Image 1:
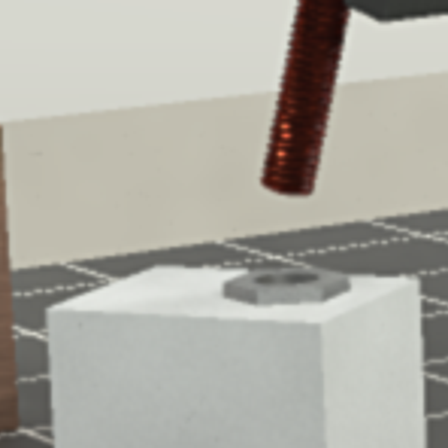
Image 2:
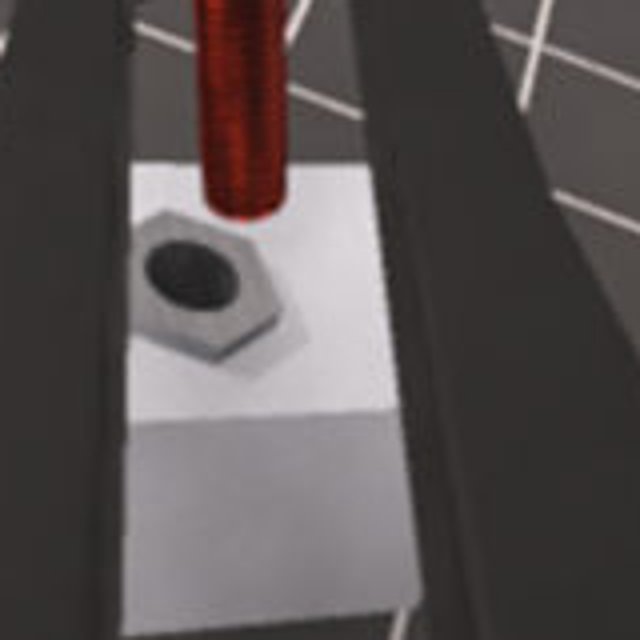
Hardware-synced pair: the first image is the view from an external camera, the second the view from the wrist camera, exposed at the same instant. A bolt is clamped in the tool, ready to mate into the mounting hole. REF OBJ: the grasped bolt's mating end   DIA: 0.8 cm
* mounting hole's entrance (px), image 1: [286, 278]
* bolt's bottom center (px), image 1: [286, 187]
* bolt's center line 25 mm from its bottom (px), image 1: [321, 20]
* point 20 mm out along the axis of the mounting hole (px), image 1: [280, 137]
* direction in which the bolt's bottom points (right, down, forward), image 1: [-0.24, 0.92, 0.31]
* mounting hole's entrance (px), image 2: [192, 275]
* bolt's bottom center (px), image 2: [244, 194]
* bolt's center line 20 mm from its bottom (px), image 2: [239, 13]
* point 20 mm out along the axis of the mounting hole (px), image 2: [251, 109]
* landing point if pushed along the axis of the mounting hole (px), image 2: [207, 296]
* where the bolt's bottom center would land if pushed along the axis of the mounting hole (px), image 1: [290, 275]

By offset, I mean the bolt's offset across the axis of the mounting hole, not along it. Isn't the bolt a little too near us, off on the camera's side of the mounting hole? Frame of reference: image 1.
No

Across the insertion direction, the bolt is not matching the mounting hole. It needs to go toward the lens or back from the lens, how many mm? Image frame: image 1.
Toward the lens, 3 mm.

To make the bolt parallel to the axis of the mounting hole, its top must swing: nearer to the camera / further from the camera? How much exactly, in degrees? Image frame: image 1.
further, 10.6 degrees

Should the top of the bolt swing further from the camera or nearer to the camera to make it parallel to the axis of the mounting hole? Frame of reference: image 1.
further

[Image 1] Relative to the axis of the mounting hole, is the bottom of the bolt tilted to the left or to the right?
left

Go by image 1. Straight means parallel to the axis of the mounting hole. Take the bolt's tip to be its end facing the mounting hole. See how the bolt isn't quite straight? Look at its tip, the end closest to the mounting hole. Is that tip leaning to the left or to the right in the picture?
Left
